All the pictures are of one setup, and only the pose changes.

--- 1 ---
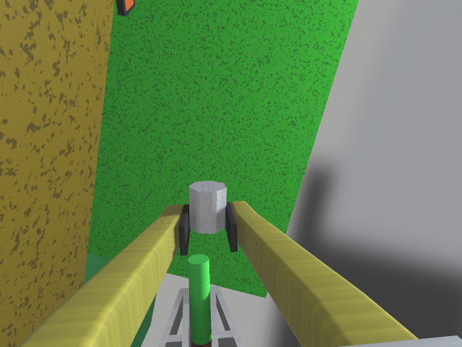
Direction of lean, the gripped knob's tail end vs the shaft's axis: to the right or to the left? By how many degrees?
Right, 2 degrees

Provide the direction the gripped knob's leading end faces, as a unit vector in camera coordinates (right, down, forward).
[-0.03, 0.96, 0.26]

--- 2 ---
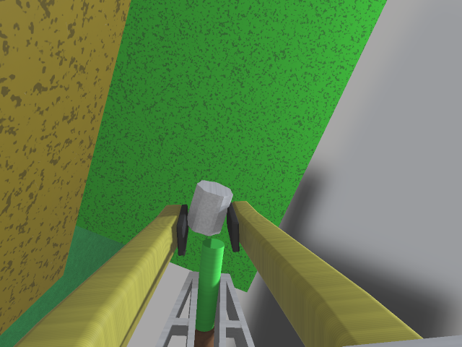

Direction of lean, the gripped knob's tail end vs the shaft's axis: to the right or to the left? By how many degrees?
Right, 10 degrees

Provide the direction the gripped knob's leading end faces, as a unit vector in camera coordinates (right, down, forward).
[-0.30, 0.92, 0.27]

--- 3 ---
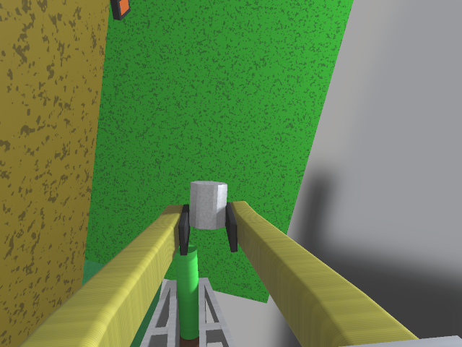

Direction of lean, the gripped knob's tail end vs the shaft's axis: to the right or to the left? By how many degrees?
Right, 6 degrees

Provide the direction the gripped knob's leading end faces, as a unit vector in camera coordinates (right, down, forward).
[-0.06, 1.00, 0.07]

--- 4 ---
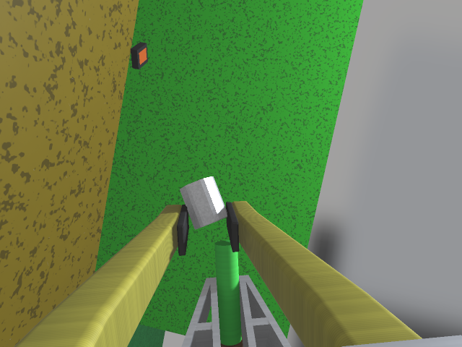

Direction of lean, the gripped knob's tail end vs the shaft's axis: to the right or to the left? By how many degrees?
Left, 19 degrees

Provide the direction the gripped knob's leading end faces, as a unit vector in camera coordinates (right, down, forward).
[0.37, 0.92, -0.11]

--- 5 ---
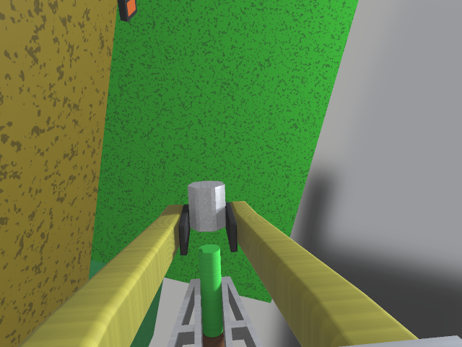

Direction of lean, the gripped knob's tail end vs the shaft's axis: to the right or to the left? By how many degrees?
0 degrees

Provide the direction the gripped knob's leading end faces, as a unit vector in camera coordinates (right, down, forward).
[0.03, 0.98, 0.17]

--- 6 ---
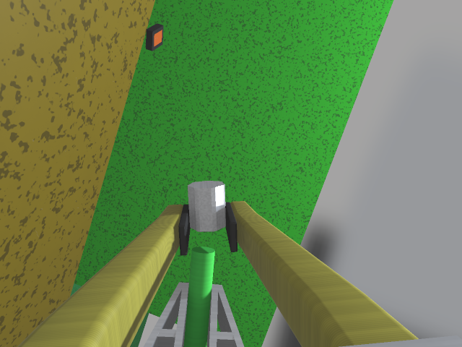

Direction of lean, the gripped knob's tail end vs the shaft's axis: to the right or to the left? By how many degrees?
Left, 7 degrees

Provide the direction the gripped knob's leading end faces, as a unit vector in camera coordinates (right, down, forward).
[0.03, 0.98, 0.17]

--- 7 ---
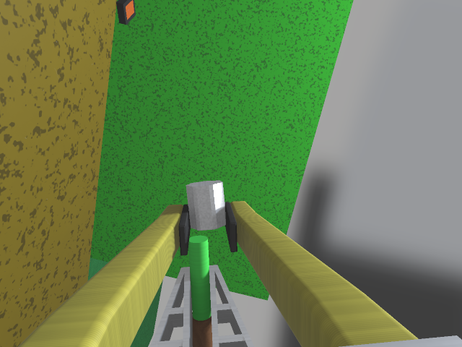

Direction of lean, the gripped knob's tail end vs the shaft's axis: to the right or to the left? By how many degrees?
Left, 3 degrees

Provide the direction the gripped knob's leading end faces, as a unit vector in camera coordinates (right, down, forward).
[0.09, 0.99, 0.10]

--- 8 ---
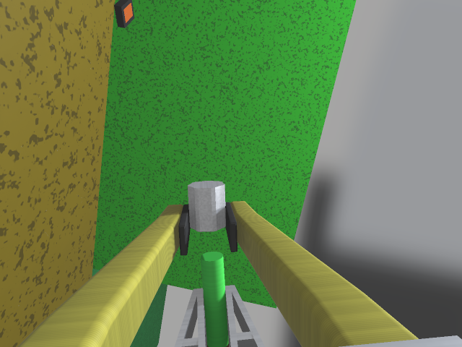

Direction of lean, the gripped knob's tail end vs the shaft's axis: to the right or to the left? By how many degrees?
Right, 1 degree

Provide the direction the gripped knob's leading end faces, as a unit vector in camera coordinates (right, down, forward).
[0.03, 0.98, 0.17]
